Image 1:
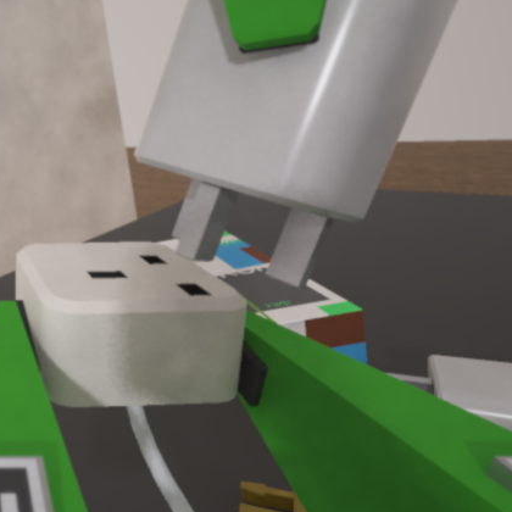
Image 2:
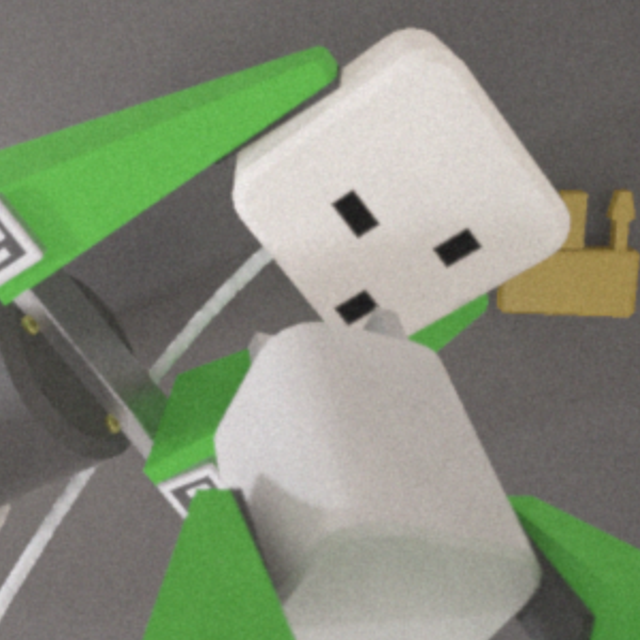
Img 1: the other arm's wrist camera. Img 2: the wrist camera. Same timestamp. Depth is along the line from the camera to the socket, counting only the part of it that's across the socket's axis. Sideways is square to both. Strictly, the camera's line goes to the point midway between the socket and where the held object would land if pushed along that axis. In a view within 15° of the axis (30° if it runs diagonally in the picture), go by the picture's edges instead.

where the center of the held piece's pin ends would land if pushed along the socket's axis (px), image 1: (206, 308)
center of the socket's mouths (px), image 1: (135, 274)
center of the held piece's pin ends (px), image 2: (306, 350)
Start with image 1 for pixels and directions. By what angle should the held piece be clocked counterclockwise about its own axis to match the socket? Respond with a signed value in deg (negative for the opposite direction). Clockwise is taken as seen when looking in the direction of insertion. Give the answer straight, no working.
-32
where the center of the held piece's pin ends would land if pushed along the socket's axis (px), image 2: (304, 325)
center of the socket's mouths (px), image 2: (377, 242)
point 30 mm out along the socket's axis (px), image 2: (398, 309)
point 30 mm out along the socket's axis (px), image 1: (143, 158)
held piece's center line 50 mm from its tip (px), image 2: (371, 565)
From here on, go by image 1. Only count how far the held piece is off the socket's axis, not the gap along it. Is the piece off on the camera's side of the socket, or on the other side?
the camera's side
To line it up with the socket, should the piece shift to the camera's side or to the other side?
the other side
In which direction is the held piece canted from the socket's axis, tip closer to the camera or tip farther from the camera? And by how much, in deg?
closer, 7°
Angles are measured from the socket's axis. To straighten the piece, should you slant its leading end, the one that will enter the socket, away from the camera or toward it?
away
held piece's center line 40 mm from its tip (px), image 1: (282, 73)
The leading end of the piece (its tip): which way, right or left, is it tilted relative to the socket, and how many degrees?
Left, 14°
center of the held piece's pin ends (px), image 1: (211, 259)
